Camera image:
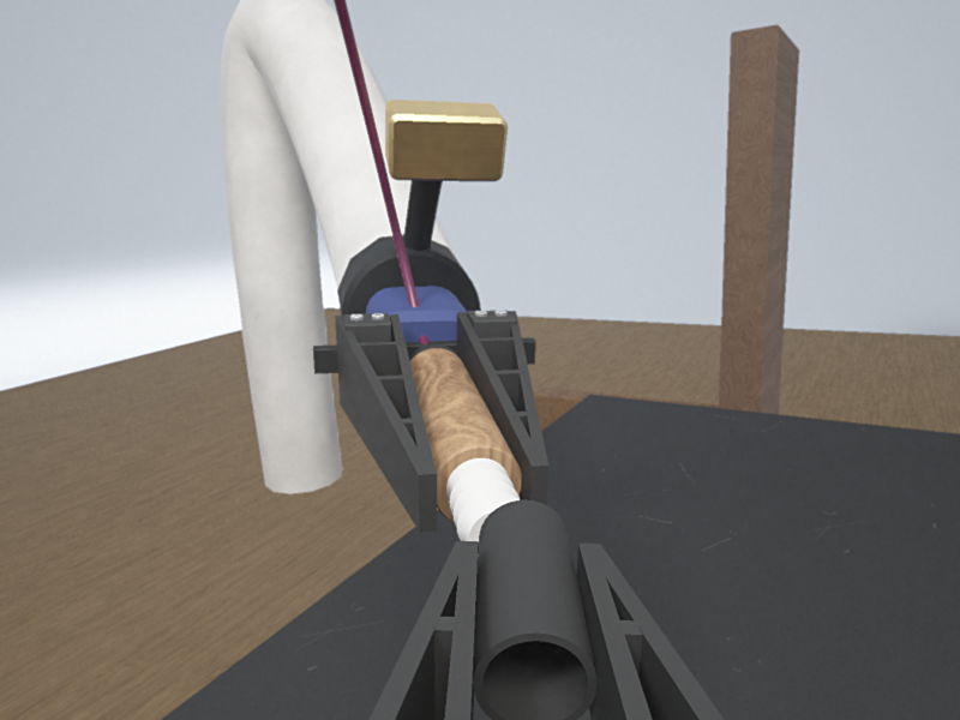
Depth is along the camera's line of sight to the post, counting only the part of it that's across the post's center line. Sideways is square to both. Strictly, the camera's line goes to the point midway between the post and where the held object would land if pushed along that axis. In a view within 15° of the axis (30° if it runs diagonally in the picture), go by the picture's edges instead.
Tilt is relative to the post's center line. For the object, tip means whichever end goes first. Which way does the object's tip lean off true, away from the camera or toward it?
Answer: Away
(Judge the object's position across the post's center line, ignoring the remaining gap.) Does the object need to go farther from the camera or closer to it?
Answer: Closer to the camera, by 2 mm.
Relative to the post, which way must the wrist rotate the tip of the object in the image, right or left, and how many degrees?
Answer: Left, 10.8 degrees
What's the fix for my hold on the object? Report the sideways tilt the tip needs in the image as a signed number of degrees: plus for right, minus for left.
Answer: -10.8°
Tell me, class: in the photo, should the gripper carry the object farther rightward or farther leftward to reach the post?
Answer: It should carry it farther leftward.
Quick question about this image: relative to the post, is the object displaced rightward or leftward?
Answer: It's displaced rightward.
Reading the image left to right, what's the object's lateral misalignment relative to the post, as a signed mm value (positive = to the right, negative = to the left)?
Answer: +5 mm
